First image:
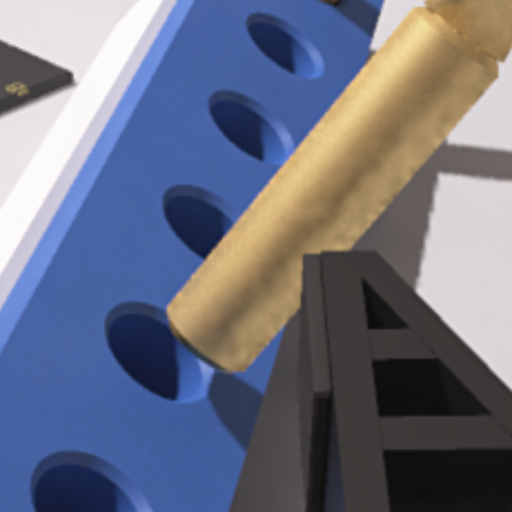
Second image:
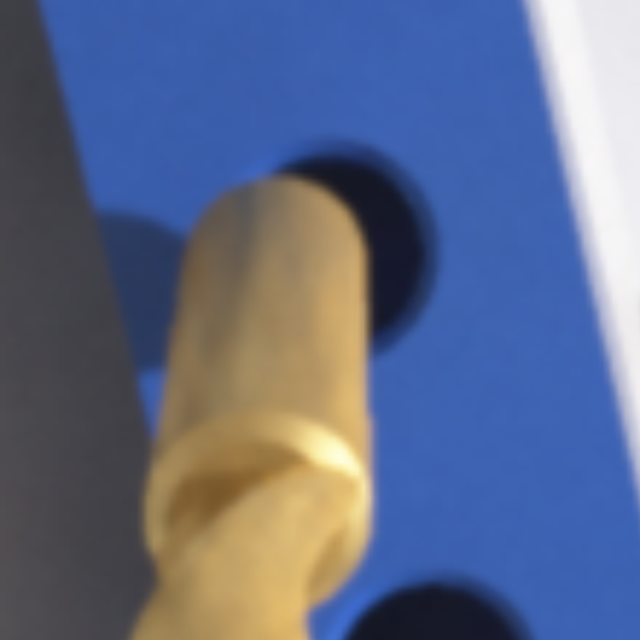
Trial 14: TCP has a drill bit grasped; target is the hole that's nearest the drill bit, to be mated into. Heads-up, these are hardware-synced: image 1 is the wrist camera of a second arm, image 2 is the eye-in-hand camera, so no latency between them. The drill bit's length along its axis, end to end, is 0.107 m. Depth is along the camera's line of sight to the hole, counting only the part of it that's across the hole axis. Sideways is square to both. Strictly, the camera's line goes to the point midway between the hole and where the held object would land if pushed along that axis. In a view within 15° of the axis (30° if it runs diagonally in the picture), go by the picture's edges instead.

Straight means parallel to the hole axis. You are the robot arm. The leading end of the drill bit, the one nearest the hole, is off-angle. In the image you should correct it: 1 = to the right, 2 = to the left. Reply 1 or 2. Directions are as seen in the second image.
1
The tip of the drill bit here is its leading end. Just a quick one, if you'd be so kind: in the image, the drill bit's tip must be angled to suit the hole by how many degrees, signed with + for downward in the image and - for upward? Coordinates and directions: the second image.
+17°
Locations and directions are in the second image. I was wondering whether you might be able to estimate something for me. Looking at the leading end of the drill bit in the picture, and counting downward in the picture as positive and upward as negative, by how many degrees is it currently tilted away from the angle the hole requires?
-17°
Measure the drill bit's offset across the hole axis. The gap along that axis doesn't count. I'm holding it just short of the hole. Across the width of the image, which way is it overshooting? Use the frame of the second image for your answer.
To the left.
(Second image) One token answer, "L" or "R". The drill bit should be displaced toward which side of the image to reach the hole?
R
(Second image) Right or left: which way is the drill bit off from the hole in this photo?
It's off to the left.
